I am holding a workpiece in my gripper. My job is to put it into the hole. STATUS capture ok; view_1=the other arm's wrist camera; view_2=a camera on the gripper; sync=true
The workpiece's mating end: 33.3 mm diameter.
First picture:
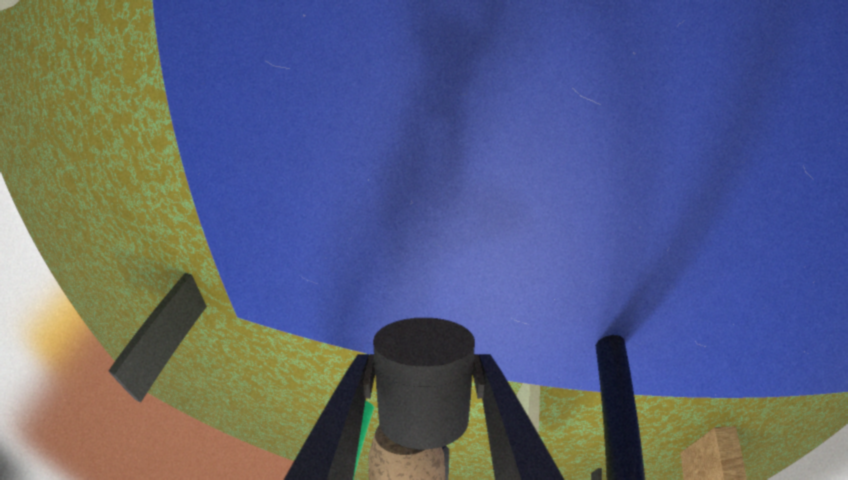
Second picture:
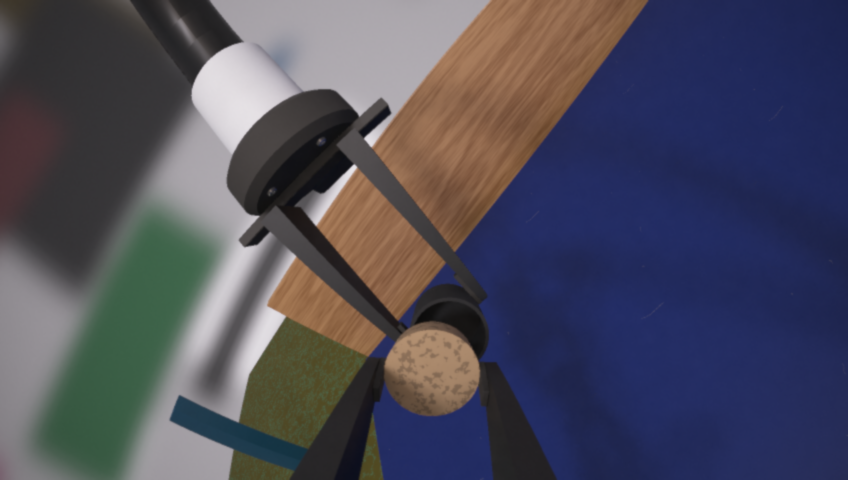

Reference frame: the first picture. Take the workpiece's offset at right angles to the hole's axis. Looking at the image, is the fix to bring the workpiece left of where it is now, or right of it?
The fix is to bring it right.
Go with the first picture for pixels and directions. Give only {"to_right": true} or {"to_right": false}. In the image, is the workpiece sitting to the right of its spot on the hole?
{"to_right": false}
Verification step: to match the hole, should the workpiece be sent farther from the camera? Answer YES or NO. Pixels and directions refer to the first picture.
YES
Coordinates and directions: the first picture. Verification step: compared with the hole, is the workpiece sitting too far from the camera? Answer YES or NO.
NO
